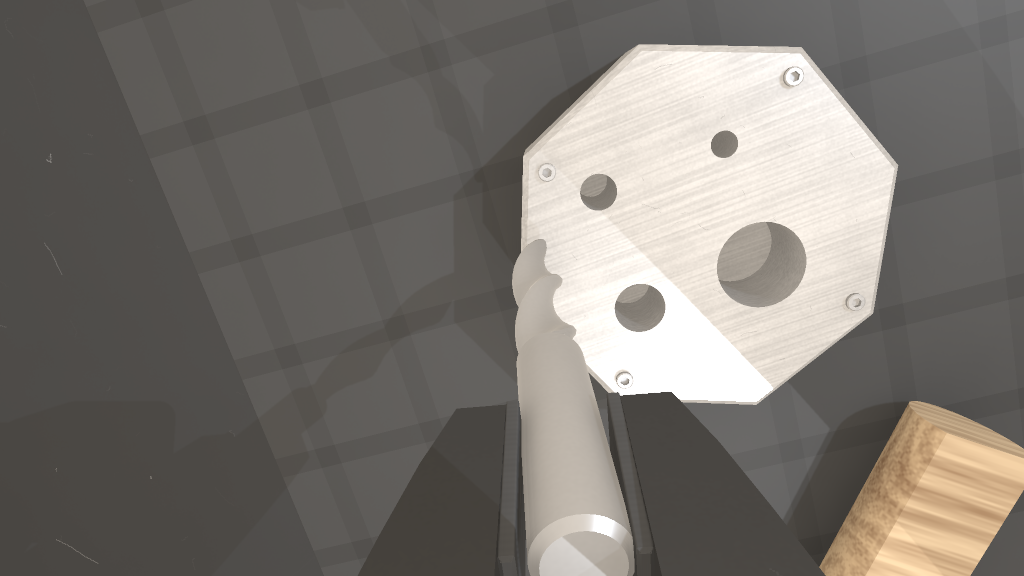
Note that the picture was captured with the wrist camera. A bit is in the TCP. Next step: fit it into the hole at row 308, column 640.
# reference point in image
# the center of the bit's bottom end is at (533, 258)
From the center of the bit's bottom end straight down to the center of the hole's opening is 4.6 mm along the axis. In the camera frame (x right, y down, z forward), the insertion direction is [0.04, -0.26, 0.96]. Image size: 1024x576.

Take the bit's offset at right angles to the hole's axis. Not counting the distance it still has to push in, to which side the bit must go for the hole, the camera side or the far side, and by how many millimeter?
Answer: To the far side, 23.5 mm.
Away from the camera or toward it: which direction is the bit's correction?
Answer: Away from the camera.
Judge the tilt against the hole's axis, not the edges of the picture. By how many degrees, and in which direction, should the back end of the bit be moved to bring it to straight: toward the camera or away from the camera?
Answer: 5°, toward the camera
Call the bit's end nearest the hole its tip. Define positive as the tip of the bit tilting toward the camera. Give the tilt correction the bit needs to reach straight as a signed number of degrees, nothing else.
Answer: -5
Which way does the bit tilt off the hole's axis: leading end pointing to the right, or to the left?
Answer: Left
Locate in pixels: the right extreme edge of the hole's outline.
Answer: (664, 301)
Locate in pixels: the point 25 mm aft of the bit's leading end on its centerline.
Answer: (538, 288)
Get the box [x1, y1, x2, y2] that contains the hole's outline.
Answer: [614, 283, 665, 331]
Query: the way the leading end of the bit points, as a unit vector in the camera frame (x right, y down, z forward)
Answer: [-0.02, -0.33, 0.94]
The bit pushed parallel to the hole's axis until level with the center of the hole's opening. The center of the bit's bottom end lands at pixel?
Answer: (533, 255)
